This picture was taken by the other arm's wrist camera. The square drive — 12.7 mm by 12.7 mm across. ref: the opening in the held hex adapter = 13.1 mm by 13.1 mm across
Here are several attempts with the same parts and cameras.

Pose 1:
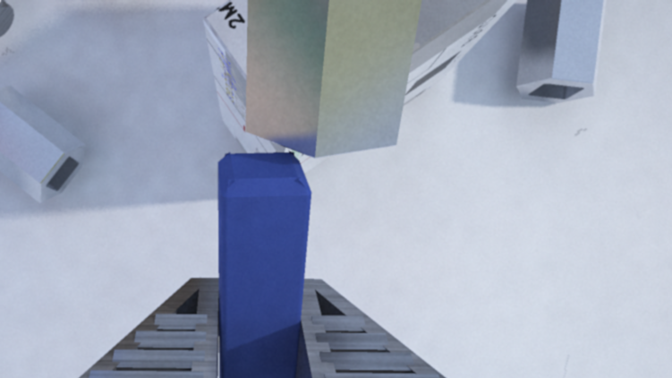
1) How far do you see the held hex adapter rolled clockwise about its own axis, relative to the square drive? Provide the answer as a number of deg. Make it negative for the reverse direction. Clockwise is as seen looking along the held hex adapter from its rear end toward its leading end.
-14.4
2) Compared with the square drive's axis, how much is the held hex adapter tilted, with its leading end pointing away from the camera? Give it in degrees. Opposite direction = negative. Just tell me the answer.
3.6
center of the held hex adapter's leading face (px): (323, 122)
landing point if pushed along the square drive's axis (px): (321, 137)

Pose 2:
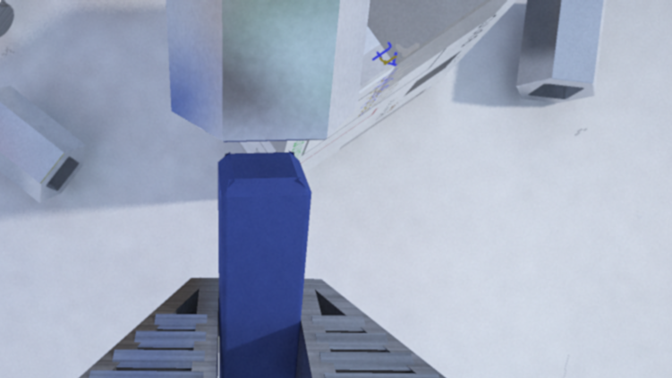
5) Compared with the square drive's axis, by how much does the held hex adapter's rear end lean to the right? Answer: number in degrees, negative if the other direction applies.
0.0
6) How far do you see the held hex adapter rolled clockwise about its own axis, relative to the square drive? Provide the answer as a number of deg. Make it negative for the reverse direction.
0.0
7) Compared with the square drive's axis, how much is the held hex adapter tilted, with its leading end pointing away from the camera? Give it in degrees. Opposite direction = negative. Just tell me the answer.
0.0
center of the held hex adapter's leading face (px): (264, 111)
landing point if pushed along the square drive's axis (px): (262, 164)

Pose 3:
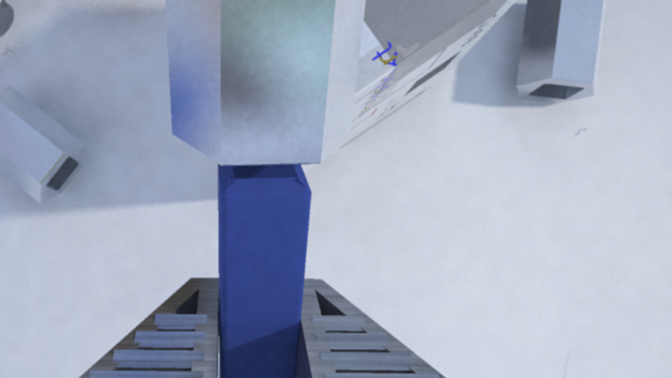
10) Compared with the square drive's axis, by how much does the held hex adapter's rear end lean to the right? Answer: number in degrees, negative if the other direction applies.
0.0
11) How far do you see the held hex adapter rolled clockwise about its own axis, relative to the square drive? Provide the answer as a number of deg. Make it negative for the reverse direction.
0.0
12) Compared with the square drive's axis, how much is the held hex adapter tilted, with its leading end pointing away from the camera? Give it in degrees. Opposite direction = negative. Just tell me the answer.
0.0
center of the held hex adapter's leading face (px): (261, 133)
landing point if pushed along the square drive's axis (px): (260, 160)

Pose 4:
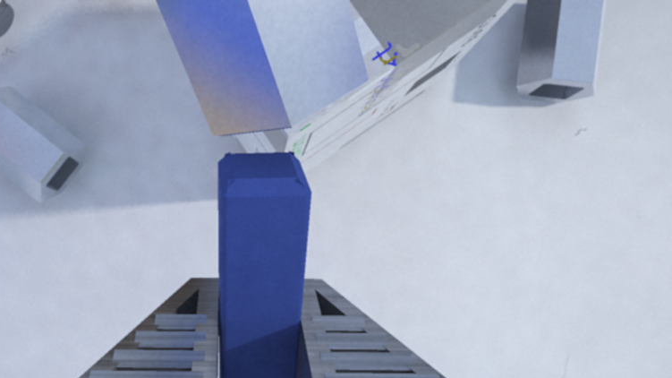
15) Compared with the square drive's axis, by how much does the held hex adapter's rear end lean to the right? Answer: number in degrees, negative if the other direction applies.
-21.2
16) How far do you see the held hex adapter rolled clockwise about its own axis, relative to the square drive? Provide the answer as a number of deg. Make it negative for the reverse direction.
-24.8
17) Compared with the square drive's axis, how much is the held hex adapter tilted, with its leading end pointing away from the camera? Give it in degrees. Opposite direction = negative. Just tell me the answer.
2.2
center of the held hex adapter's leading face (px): (286, 95)
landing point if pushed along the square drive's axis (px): (283, 149)

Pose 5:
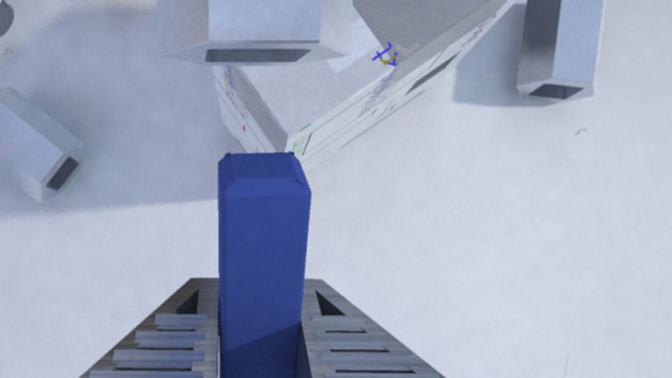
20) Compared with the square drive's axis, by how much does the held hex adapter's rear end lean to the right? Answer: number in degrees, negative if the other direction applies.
-1.4
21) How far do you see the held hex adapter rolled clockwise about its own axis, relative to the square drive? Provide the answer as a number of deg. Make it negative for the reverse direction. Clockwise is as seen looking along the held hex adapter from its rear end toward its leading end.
0.0
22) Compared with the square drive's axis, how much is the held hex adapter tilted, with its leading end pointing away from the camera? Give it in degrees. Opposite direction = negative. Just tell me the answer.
-21.7
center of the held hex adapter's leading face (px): (254, 56)
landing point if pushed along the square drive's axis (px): (252, 162)
